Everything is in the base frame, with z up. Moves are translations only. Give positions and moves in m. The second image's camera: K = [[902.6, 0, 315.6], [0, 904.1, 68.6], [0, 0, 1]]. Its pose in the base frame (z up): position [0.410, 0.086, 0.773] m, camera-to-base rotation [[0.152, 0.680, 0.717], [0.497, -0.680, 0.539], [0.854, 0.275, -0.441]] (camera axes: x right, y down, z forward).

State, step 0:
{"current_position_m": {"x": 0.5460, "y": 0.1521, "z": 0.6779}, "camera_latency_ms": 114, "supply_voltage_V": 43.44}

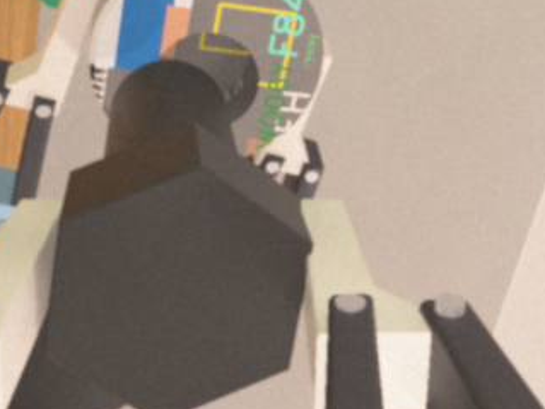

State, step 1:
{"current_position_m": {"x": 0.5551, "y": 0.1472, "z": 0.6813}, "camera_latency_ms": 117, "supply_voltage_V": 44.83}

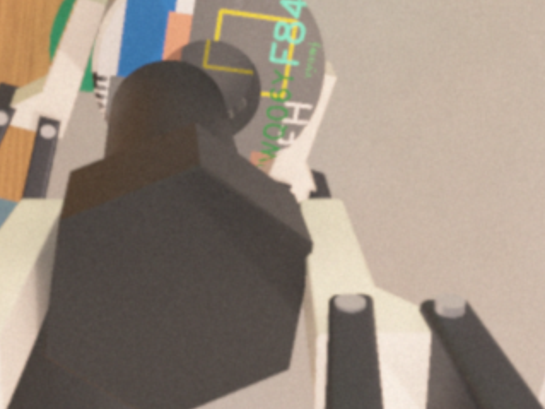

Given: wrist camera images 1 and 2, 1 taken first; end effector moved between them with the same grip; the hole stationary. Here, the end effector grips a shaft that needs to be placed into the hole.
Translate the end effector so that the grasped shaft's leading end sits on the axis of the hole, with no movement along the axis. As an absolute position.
{"x": 0.5578, "y": 0.1544, "z": 0.6902}
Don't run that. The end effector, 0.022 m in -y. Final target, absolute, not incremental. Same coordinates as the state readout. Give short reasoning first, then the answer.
Now at {"x": 0.5551, "y": 0.1472, "z": 0.6813}
Move by {"x": 0.0000, "y": -0.0220, "z": 0.0000}
x: 0.5551 + 0.0000 = 0.5551
y: 0.1472 - 0.0220 = 0.1252
z: 0.6813 + 0.0000 = 0.6813
Answer: {"x": 0.5551, "y": 0.1252, "z": 0.6813}
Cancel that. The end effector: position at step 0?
{"x": 0.5460, "y": 0.1521, "z": 0.6779}
